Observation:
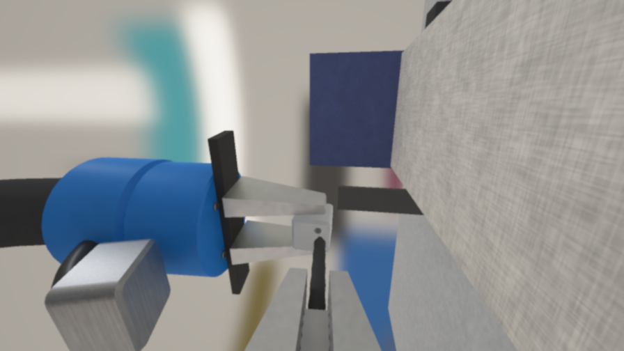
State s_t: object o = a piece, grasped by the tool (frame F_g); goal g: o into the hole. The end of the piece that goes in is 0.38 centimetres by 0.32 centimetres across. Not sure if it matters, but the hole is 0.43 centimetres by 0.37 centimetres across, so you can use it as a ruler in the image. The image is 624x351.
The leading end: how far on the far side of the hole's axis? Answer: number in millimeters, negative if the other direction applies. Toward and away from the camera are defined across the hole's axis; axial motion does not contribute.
-3.7
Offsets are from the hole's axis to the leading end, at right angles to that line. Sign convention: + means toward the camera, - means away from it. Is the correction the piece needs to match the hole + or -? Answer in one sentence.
The correction is -.
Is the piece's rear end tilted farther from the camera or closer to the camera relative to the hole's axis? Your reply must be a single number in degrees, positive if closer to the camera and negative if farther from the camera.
10.6
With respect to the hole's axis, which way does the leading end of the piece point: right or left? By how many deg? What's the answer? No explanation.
Left, 4.1°
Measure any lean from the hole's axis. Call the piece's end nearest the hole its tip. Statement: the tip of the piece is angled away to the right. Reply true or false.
false
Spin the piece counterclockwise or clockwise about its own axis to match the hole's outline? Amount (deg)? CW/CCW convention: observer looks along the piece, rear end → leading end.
Can't tell exactly from this view: somewhere between 23.0° clockwise and 19.0° counterclockwise. I'd look again from closer, or from another side.
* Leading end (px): (320, 238)
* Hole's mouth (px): (317, 231)
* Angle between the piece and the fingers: 0.0°
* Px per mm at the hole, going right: 1.8
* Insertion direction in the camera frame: [0.16, -0.38, 0.91]
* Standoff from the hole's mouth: 10.8 mm
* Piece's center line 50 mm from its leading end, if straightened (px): (299, 338)
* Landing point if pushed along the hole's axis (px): (322, 226)
